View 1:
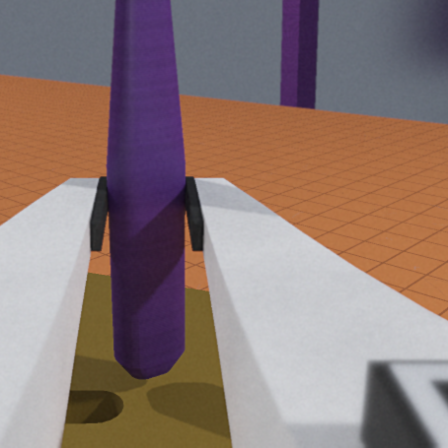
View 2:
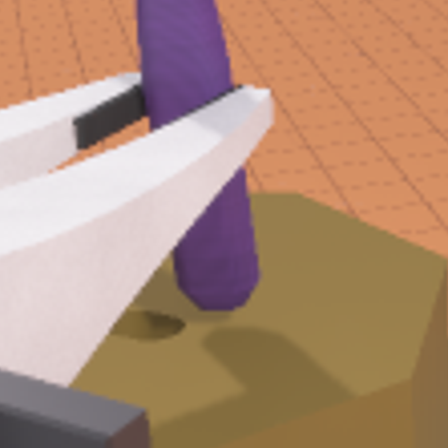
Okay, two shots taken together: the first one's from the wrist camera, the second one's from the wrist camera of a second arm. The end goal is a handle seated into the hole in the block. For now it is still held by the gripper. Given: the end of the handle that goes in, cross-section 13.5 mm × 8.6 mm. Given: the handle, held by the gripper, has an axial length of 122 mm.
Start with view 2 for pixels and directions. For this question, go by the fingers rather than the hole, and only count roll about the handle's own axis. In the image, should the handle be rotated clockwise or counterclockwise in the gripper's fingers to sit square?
clockwise

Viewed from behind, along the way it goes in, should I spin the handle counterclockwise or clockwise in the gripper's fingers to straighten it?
clockwise

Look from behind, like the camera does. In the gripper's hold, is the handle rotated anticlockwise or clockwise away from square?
It's rotated anticlockwise by 24.6 degrees.

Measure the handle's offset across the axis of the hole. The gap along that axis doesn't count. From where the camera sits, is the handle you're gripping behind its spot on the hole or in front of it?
In front

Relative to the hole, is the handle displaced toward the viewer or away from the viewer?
Toward the viewer

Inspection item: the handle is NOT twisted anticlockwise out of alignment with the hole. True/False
False

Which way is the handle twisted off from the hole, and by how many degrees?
Counterclockwise, 25.6°

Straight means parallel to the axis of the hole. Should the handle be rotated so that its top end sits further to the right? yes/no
yes

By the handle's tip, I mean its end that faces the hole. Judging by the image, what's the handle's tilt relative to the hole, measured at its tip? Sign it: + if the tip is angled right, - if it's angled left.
3.6°

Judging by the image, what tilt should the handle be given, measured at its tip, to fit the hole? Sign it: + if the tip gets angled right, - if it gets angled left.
-3.6°

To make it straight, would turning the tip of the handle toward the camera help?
Yes

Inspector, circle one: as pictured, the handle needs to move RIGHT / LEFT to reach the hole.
Left

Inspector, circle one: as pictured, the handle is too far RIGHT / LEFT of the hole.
Right
